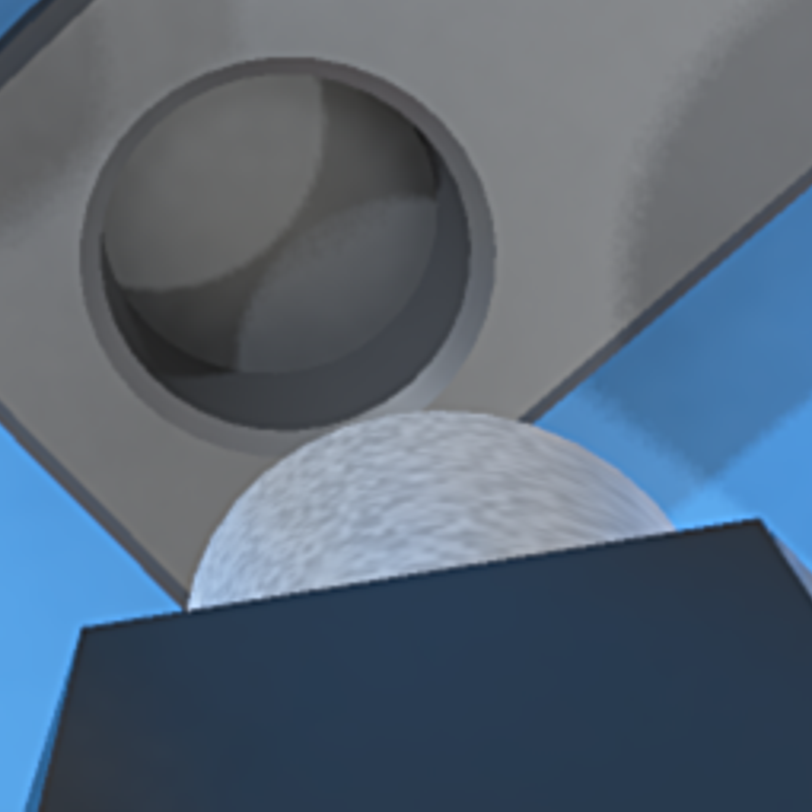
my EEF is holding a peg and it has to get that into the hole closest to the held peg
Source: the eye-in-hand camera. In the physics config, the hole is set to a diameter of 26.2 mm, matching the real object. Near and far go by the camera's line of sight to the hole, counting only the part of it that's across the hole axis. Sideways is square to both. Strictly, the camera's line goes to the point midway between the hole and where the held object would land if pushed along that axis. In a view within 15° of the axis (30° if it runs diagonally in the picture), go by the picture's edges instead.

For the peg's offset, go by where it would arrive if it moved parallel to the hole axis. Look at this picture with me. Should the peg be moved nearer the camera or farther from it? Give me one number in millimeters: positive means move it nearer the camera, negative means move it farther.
+9.9 mm
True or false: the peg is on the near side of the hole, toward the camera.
False
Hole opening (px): [286, 260]
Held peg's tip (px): [447, 662]
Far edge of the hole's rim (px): [350, 427]
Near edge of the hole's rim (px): [219, 90]
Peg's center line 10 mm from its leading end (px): [468, 775]
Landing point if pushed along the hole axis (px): [338, 385]
